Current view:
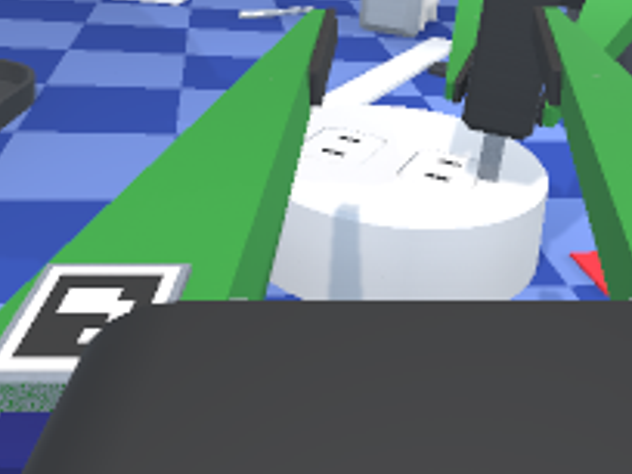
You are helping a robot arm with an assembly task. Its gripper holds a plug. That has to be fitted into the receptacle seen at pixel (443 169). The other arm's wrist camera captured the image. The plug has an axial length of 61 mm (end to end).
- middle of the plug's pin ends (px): (488, 171)
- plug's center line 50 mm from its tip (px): (519, 12)
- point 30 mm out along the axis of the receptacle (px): (455, 73)

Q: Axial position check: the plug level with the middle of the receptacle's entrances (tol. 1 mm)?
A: yes
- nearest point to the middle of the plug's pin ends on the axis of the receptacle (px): (443, 168)
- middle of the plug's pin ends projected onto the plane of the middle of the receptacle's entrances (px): (488, 172)

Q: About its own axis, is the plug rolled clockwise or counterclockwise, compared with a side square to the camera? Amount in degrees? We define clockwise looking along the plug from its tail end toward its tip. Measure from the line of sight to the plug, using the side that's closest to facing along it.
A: Hard to tell from this view: somewhere between 25° clockwise and 6° counterclockwise. A closer look or another angle would help.

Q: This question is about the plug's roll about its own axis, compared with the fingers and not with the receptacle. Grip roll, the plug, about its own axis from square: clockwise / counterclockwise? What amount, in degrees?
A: Can't tell exactly from this view: somewhere between 12° clockwise and 19° counterclockwise. A closer look or another angle would help.

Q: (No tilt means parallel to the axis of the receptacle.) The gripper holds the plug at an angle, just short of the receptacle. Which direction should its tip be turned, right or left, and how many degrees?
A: Right, 3 degrees

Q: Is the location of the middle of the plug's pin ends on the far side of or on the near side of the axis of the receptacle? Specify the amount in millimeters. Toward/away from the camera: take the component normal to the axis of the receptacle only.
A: Hard to tell from this view: somewhere between 1.0 mm to the near side and 9.0 mm to the far side. I'd look again from closer, or from another side.

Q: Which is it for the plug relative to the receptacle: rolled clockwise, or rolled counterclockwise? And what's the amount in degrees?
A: Hard to tell from this view: probably between 4° clockwise and 27° counterclockwise. A closer look or another angle would help.
